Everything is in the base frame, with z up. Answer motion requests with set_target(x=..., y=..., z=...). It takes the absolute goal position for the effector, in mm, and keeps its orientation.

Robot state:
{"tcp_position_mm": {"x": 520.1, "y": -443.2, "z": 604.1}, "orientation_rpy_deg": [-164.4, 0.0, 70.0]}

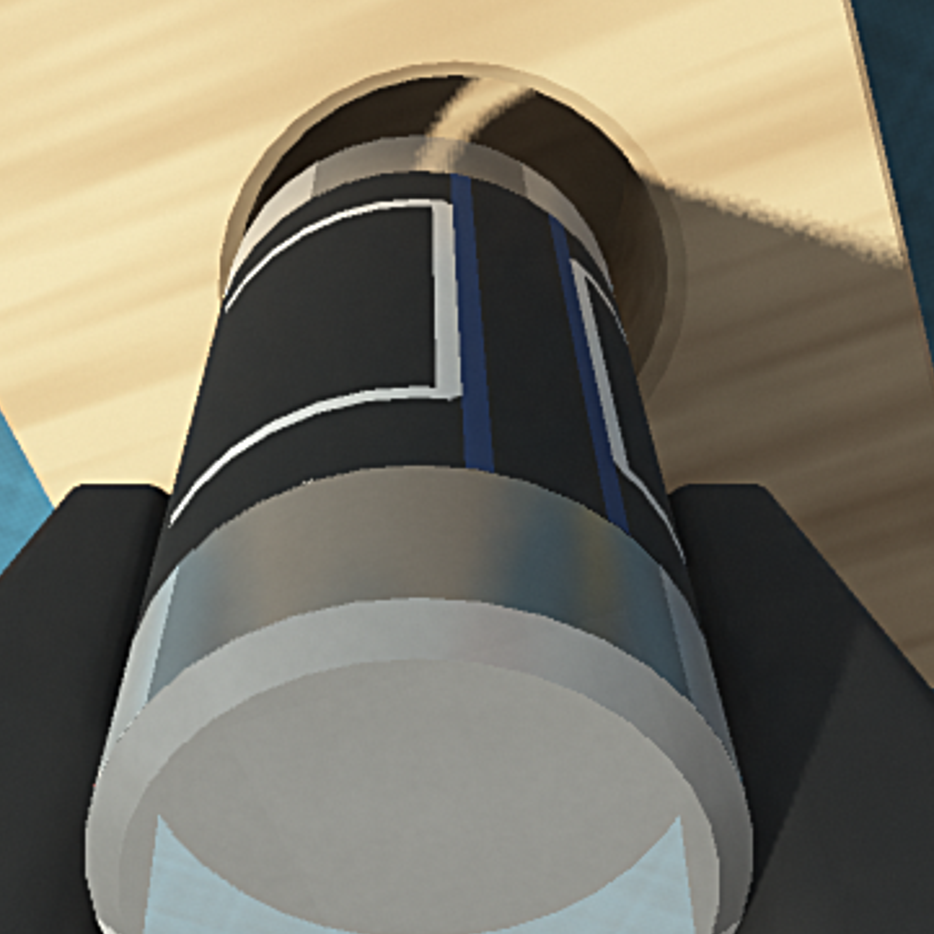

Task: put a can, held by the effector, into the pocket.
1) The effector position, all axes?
{"x": 520.1, "y": -443.2, "z": 604.1}
